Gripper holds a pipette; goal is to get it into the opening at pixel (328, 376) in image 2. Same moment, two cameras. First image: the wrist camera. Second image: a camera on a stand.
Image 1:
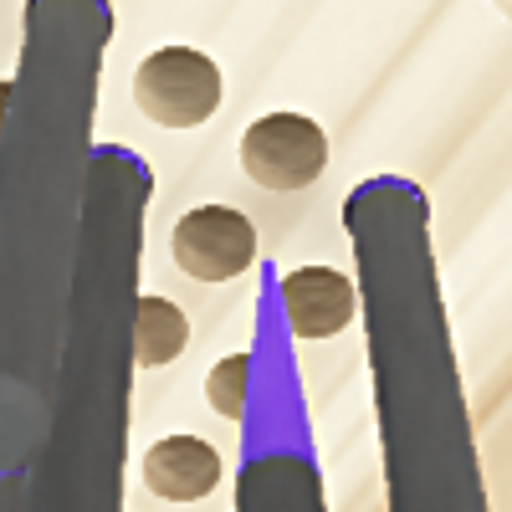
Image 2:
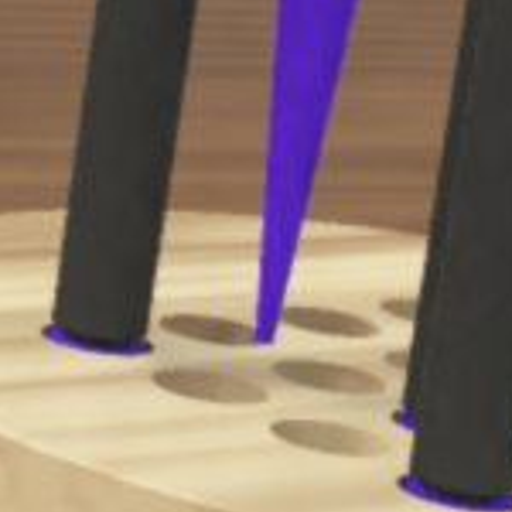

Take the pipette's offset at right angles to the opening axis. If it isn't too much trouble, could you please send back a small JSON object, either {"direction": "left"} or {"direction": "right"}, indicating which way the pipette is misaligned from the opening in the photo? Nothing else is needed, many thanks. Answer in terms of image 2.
{"direction": "left"}

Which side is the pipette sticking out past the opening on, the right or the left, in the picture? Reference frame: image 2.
left

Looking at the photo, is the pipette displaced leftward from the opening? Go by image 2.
Yes

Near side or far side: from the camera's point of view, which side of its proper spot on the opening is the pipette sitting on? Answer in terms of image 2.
Far side

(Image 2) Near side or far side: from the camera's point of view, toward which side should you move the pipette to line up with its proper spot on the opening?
Near side

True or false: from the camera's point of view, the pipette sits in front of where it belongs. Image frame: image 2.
False
